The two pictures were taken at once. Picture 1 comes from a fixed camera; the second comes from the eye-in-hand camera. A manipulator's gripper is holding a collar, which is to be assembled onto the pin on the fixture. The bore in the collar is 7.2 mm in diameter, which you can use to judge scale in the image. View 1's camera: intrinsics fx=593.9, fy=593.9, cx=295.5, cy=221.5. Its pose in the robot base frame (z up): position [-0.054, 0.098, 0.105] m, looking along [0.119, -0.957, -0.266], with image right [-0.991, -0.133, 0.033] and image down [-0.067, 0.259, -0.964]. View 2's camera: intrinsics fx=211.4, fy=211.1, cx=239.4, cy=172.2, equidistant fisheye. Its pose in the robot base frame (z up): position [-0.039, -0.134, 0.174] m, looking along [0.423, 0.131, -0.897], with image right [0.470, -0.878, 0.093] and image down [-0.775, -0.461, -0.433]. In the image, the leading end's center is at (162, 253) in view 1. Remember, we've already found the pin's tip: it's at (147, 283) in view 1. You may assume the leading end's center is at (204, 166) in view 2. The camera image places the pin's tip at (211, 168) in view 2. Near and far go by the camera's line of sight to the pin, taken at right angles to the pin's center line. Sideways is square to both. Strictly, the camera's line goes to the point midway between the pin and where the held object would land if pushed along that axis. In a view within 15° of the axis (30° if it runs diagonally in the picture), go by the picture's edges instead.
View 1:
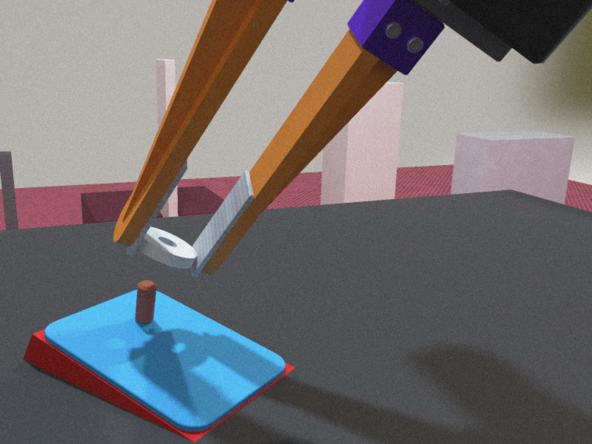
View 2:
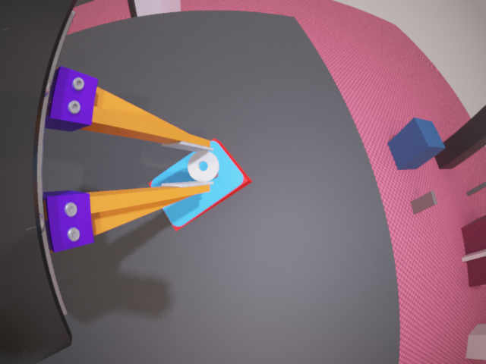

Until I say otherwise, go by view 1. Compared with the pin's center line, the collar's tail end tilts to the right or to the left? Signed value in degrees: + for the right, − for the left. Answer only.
20
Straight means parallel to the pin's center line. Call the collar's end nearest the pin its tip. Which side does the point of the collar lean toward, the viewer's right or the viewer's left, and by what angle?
The viewer's left, 20°
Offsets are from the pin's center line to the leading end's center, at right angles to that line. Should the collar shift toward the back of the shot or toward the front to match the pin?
Toward the back
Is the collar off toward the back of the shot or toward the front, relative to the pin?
Toward the front
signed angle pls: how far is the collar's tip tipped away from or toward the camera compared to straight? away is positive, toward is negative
-6°
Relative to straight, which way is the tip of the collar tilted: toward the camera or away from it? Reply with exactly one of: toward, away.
toward
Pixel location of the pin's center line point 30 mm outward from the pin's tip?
(154, 204)
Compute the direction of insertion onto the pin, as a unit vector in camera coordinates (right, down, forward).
[-0.17, 0.92, 0.34]
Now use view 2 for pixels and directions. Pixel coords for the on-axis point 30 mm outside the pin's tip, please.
(204, 151)
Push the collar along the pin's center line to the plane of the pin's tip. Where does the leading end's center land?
(207, 172)
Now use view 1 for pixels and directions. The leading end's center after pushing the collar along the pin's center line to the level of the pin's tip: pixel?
(158, 288)
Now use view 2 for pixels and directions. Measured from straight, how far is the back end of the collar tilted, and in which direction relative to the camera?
19°, toward the camera
